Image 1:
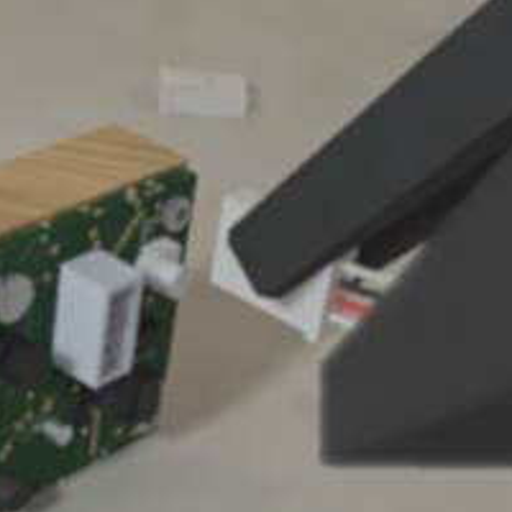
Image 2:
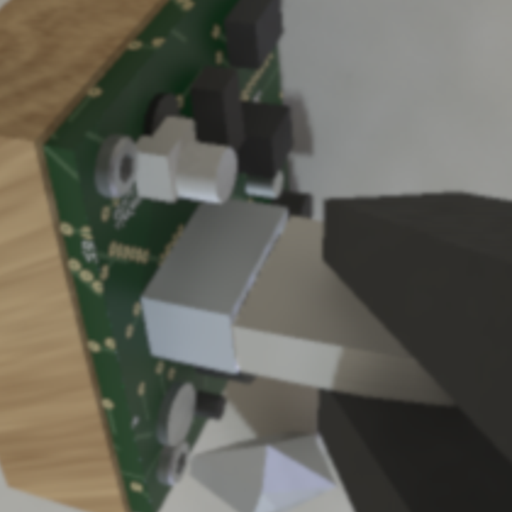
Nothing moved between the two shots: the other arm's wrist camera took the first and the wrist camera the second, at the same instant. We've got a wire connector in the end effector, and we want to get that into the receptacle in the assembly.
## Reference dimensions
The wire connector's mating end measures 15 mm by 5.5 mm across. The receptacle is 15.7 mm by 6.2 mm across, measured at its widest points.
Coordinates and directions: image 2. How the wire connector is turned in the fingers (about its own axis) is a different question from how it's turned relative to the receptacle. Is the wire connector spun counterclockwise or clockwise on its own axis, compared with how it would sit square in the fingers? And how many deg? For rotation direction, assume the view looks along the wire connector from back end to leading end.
26.4° counterclockwise
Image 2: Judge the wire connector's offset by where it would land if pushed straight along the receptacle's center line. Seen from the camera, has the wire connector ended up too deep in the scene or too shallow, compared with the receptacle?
Too shallow
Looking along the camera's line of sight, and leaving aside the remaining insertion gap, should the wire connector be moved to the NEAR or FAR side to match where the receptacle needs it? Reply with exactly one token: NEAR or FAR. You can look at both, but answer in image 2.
FAR
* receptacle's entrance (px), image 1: (119,331)
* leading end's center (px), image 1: (226,233)
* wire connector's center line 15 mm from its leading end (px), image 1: (300,271)
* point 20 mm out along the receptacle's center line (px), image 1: (212,385)
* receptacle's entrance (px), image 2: (262,288)
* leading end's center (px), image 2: (263,290)
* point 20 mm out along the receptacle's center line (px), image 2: (441,318)
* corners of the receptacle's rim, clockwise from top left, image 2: (283,223), (287,263), (239,357), (234,316)
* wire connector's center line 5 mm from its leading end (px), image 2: (316,300)
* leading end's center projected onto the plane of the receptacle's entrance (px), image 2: (192,277)
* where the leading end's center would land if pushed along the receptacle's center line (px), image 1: (194,217)
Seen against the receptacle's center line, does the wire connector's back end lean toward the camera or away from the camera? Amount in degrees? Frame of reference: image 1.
0.1° toward
